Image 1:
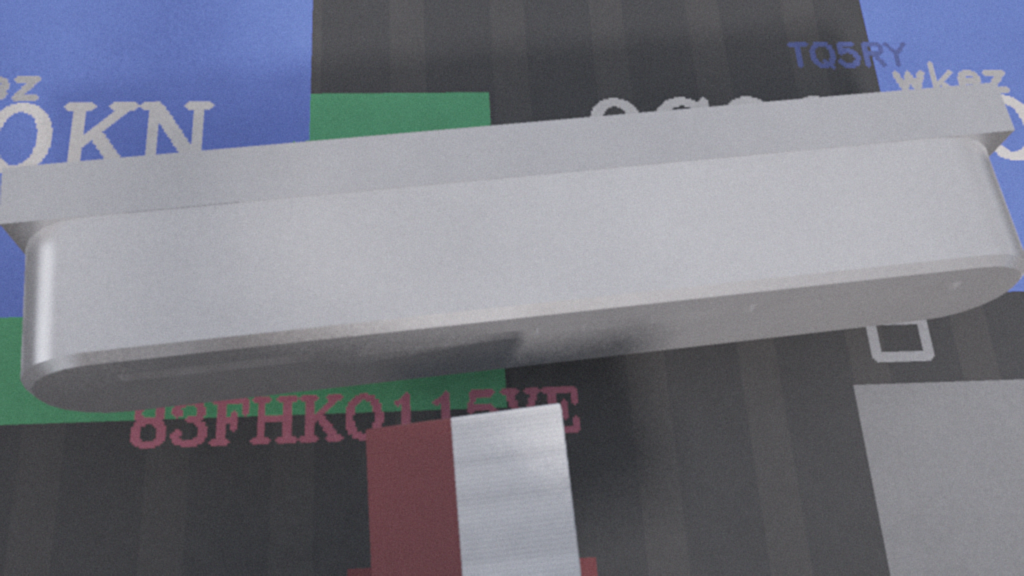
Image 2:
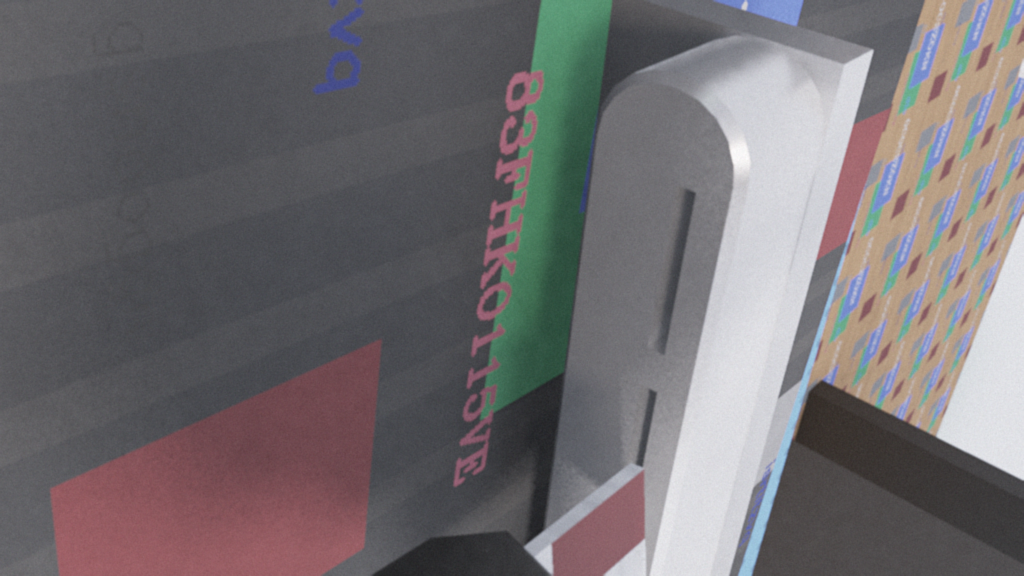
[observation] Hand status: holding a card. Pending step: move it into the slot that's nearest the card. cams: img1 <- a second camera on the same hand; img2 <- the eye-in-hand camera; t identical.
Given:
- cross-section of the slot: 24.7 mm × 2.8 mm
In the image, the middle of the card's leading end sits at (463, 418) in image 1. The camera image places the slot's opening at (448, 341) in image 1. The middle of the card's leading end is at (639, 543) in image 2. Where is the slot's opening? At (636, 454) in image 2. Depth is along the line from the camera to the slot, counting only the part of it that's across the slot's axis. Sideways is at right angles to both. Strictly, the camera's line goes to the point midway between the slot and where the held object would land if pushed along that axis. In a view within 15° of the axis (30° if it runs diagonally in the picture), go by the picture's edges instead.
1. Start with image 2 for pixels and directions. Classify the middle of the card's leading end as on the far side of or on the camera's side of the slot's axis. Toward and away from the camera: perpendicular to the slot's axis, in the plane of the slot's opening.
Camera's side
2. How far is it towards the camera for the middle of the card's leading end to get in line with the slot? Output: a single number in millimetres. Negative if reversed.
-4.6
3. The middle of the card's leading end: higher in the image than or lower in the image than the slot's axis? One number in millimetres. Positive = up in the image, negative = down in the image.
-9.2
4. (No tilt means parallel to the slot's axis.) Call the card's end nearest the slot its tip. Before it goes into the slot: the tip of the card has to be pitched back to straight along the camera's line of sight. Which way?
Toward the lens
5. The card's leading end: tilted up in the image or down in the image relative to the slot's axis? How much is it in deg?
Down, 1°
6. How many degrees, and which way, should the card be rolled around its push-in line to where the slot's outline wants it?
12° clockwise.
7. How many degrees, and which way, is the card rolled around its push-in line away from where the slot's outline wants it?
12° counterclockwise.
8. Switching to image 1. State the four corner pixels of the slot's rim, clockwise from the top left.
(356, 348), (538, 328), (536, 335), (358, 355)
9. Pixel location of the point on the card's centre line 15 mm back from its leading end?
(473, 542)
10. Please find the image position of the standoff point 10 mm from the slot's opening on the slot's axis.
(457, 412)
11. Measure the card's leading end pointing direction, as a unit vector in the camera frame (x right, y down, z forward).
[-0.09, -0.91, 0.39]
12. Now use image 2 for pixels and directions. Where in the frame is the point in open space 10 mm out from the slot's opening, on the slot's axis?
(594, 489)
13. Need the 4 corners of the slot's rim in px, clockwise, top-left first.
(640, 383), (657, 392), (632, 521), (617, 511)
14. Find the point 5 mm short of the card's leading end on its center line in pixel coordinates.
(617, 563)
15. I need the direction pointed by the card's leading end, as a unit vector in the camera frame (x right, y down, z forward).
[0.65, -0.33, 0.69]
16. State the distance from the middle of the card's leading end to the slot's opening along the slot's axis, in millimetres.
13.9 mm
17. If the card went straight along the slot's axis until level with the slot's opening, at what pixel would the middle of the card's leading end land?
(696, 490)
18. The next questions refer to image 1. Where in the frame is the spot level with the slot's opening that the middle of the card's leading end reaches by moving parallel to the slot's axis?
(449, 313)
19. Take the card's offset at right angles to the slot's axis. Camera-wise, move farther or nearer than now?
Farther
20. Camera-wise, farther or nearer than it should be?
Nearer
